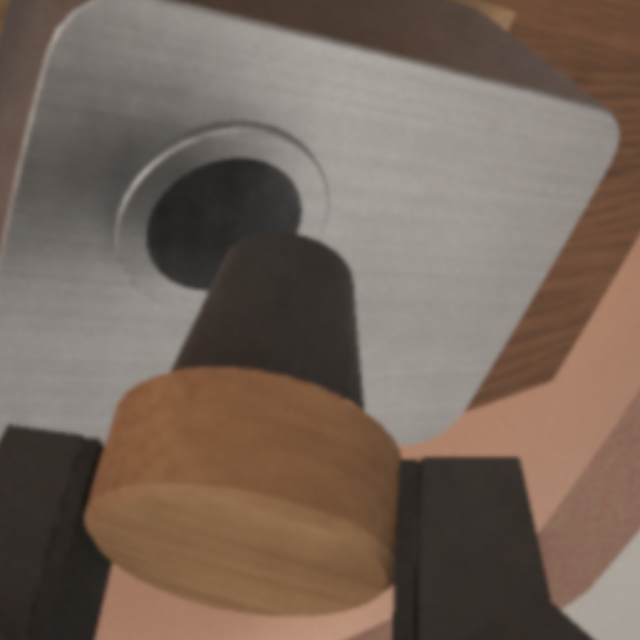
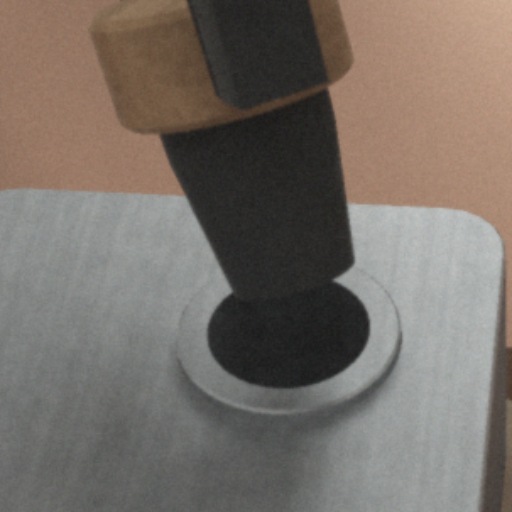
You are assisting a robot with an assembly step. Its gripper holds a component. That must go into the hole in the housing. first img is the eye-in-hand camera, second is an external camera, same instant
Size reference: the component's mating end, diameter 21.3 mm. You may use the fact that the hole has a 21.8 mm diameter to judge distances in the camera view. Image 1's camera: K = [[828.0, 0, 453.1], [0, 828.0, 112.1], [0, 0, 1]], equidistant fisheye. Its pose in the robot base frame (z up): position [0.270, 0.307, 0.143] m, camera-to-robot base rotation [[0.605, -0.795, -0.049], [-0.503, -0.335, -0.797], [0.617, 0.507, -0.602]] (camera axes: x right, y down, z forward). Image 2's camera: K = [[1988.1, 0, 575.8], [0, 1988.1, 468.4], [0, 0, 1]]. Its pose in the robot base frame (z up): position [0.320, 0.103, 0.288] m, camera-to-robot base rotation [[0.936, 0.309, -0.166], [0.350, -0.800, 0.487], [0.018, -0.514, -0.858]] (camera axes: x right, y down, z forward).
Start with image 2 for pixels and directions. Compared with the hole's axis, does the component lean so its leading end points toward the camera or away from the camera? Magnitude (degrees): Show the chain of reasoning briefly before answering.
If it were straight, the component would be seen about 47° from end-on
It's seen about 75° from end-on
Its tail end leans 75 - 47 = 28° away from the camera, so its leading end points toward the camera
Answer: Toward, 28 deg

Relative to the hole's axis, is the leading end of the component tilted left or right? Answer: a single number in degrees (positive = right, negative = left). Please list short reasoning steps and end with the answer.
Leading end at [294, 276]
20 mm back along its center line: [248, 126]
If it were straight, that would be at [281, 155]
The difference has a component of 29.1 px left
At about 8.27 px/mm, that's 29.1 / 8.27 = 3.5 mm
Its tail end leans asin(3.5 / 20) = 10° that way, so its leading end points right
Answer: 10

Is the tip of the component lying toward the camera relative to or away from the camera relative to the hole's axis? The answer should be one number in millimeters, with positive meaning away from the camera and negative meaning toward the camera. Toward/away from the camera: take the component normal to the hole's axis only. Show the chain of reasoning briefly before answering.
Image 2: leading end at [294, 276], hole at [288, 329]
Image 1: leading end at [288, 278], hole at [225, 227]
Let g be the gap along the axis, d the offset away from image 2's camera, and s the offset to the right in image 2
s ≈ 1.5 mm
In image 2 it looks 6.6 mm out along the axis: 0.71 g + 0.7 d = 6.6
In image 1 it looks 8.8 mm out along the axis: 0.66 g - 0.34 d - 0.67 s = 8.8
Solving: g = 12.9 mm, d = -3.7 mm
Answer: -3.7

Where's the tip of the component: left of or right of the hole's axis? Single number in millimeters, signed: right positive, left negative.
1.5
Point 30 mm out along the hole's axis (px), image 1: [310, 392]
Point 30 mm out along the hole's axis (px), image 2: [268, 156]
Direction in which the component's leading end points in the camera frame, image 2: [0.23, 0.89, 0.38]
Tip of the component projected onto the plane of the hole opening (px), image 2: [302, 348]
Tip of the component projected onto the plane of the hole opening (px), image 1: [253, 216]

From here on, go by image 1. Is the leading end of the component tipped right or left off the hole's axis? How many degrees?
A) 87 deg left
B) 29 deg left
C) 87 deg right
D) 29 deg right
D

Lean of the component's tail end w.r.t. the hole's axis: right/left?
Left
